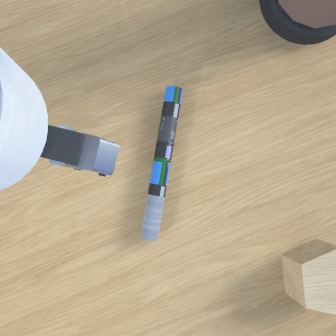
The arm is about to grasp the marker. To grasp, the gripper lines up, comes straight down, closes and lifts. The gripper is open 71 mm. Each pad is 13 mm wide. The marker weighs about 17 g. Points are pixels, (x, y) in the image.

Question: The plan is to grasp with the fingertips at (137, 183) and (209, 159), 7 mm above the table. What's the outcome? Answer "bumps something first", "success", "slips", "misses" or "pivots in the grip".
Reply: success
